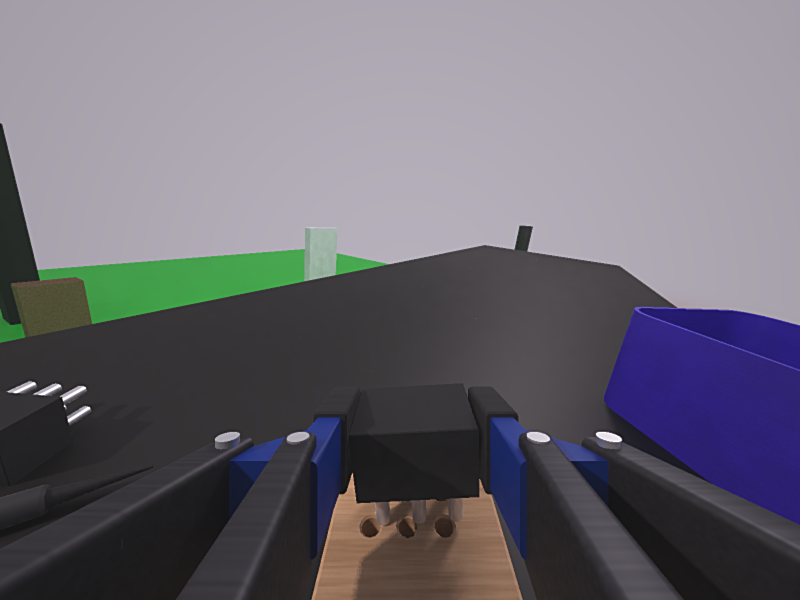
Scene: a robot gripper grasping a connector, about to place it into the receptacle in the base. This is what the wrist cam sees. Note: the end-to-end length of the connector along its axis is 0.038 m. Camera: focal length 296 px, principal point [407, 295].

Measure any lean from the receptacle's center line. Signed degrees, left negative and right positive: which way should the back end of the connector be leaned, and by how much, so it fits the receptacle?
+4°
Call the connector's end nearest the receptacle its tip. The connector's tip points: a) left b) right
b
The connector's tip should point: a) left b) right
a
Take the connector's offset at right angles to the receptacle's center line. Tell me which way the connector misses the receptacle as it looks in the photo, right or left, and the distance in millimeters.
Right, 3.9 millimeters
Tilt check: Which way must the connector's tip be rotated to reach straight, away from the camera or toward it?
The tip must be rotated 3° away from the camera.
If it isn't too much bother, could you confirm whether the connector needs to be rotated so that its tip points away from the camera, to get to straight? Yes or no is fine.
Yes
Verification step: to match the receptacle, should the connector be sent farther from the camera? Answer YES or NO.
NO
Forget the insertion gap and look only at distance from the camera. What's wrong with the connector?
Too far from the camera.
